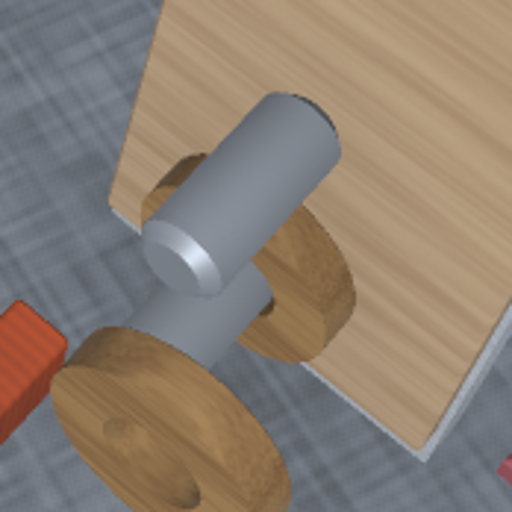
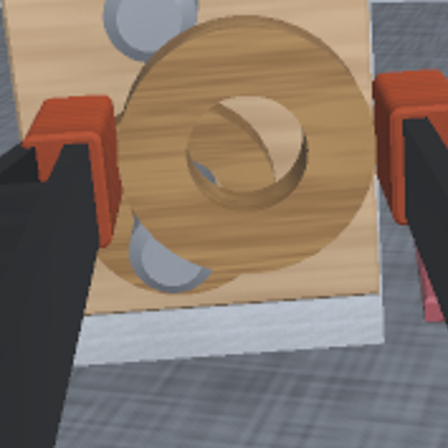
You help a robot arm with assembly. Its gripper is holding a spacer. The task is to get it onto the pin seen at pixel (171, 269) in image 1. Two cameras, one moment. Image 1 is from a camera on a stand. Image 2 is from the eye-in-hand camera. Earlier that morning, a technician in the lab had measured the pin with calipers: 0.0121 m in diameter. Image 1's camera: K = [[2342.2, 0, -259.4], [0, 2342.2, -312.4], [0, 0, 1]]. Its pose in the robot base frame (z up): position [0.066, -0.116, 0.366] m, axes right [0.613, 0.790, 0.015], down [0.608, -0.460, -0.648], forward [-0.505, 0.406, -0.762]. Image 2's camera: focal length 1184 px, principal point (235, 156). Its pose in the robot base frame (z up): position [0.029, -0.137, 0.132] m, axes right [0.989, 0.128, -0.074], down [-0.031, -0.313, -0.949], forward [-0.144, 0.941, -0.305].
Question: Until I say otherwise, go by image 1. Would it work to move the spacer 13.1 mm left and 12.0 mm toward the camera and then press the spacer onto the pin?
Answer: Yes. It's already straight, so go ahead.
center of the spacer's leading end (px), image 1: (186, 420)
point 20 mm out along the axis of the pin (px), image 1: (68, 381)
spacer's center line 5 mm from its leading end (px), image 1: (162, 450)
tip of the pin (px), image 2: (149, 20)
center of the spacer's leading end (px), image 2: (244, 136)
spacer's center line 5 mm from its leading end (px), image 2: (246, 148)
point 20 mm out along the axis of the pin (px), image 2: (139, 55)
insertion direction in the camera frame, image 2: [-0.01, -0.31, 0.95]
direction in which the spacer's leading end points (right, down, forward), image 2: [-0.04, -0.31, 0.95]
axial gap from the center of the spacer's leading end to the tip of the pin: 7.8 mm
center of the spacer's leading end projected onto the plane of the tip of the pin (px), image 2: (243, 119)
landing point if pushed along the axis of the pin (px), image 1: (224, 377)
